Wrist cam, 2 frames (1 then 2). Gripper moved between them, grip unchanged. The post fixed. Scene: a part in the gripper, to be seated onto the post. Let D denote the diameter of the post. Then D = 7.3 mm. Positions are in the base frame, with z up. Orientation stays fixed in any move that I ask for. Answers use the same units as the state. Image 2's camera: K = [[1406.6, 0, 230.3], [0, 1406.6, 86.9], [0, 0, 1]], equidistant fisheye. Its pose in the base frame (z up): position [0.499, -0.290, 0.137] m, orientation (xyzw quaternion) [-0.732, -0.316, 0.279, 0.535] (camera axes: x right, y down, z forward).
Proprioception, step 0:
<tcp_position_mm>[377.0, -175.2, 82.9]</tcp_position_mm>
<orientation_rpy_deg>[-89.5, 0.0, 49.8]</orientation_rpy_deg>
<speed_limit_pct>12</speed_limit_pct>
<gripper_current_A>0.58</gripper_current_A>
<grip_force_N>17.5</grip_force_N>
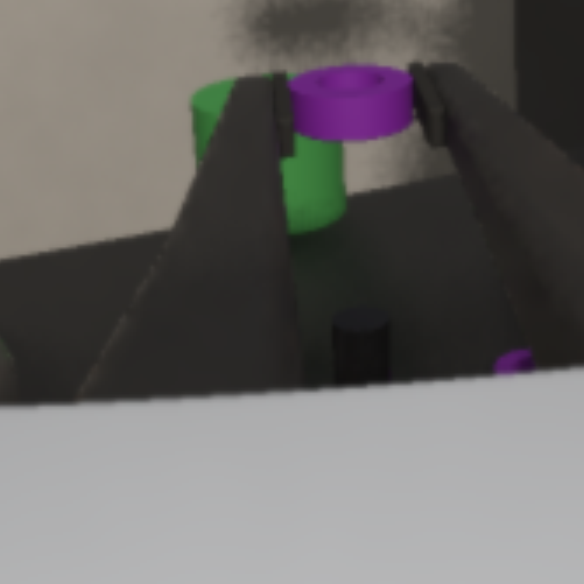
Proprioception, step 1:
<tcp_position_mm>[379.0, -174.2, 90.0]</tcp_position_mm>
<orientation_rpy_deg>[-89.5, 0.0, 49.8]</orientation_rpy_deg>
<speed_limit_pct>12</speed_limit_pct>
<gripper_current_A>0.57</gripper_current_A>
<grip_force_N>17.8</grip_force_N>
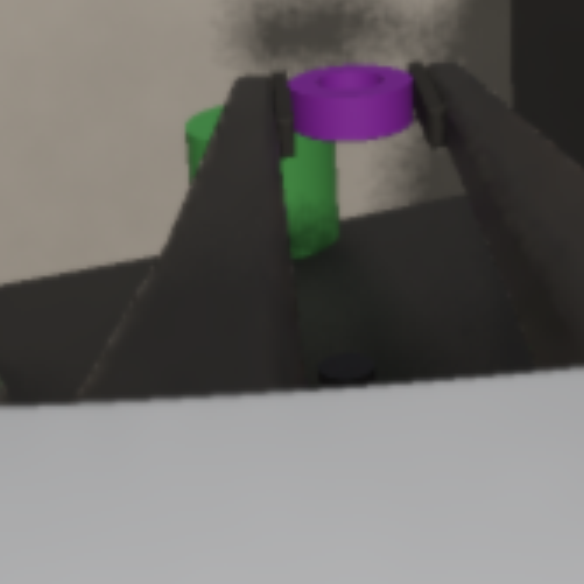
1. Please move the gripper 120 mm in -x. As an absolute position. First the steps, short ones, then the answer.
Now at [379.0, -174.2, 90.0]
Move by [-120.0, 0.0, 0.0]
x: 379.0 - 120.0 = 259.0
y: -174.2 + 0.0 = -174.2
z: 90.0 + 0.0 = 90.0
So: [259.0, -174.2, 90.0]
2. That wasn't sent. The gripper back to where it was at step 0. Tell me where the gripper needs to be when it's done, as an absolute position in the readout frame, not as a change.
[377.0, -175.2, 82.9]
